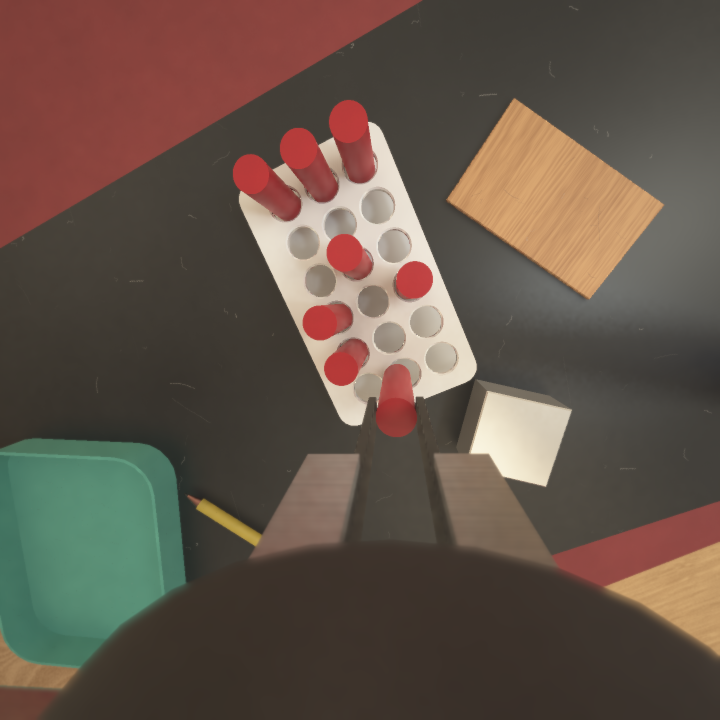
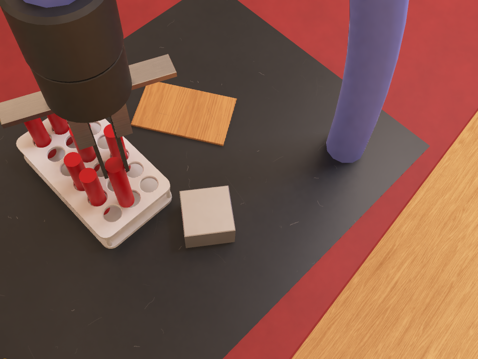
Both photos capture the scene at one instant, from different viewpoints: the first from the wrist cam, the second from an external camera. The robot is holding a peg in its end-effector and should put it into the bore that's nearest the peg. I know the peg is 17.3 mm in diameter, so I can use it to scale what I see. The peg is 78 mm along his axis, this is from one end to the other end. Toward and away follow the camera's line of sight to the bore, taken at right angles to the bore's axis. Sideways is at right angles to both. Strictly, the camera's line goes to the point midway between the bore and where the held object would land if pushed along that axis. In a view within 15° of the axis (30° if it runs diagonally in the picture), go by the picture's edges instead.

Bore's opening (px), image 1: (404, 373)
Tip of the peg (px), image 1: (396, 377)
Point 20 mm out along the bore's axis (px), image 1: (405, 381)
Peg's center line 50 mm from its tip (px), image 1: (396, 399)
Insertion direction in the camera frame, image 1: [0.08, -0.17, 0.98]
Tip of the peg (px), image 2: (126, 200)
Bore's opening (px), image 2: (130, 198)
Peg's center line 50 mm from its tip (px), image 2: (118, 178)
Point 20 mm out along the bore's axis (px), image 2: (128, 190)
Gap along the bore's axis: 1.7 mm
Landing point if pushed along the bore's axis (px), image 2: (126, 201)
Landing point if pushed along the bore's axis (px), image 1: (396, 376)
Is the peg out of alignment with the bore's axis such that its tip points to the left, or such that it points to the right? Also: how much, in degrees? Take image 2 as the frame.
0°
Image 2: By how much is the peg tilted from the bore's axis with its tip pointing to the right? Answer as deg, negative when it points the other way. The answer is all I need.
0
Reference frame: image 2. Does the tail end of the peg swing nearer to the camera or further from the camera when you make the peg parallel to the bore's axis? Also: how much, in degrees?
0°
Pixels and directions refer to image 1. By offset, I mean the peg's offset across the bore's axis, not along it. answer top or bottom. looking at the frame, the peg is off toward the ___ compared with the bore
bottom
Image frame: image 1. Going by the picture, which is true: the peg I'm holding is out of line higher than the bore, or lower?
lower
